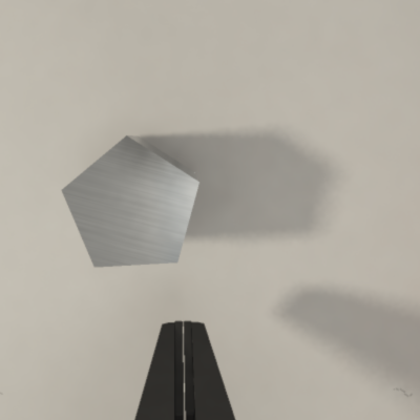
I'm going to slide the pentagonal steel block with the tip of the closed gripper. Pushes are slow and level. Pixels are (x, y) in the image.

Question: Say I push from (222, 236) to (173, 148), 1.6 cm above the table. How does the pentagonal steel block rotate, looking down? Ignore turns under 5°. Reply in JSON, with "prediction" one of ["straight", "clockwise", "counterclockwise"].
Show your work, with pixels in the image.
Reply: In the image, it goes mostly up.
The center of mass is at (137, 199).
The push's line passes right of the center of mass.
Pushing up, right of the center of mass, turns it counterclockwise.
Answer: {"prediction": "counterclockwise"}
